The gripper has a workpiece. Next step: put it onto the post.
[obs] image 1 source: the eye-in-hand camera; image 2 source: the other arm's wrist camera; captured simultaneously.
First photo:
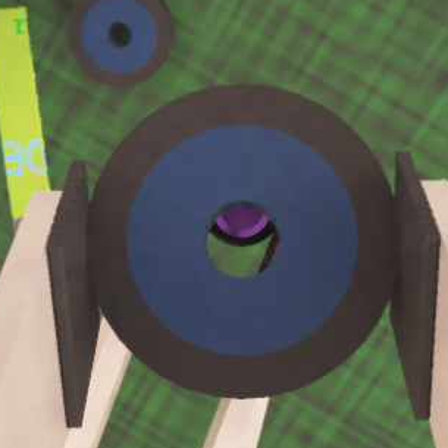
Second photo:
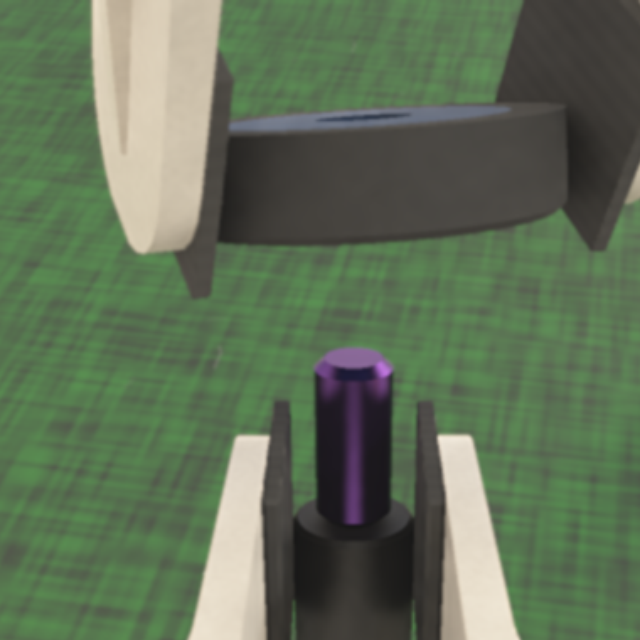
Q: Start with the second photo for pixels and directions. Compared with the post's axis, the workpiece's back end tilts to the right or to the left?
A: Left
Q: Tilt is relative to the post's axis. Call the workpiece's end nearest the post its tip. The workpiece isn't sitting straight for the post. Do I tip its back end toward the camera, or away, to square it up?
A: Toward
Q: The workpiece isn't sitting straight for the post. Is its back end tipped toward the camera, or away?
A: Away
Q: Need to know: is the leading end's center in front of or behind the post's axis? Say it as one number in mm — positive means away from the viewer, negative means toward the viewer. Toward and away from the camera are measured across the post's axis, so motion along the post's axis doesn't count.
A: -4
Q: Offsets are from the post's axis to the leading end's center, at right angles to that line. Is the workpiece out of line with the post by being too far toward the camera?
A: Yes
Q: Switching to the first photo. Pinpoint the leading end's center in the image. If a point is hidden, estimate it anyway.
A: [243, 243]
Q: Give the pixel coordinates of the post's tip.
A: [241, 208]
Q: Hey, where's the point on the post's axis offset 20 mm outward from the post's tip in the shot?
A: [242, 214]
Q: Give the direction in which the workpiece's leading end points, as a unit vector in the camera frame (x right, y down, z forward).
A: [0.04, 0.13, 0.99]
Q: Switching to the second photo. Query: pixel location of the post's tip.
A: [353, 357]
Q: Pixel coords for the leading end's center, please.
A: [369, 216]
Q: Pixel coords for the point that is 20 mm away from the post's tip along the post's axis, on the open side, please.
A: [353, 164]
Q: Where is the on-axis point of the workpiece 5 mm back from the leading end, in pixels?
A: [366, 163]
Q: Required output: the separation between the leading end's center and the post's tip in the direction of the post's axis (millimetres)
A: 16
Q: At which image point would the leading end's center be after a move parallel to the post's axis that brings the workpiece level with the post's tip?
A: [368, 369]
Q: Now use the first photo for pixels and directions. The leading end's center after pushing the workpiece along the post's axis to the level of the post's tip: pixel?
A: [242, 236]
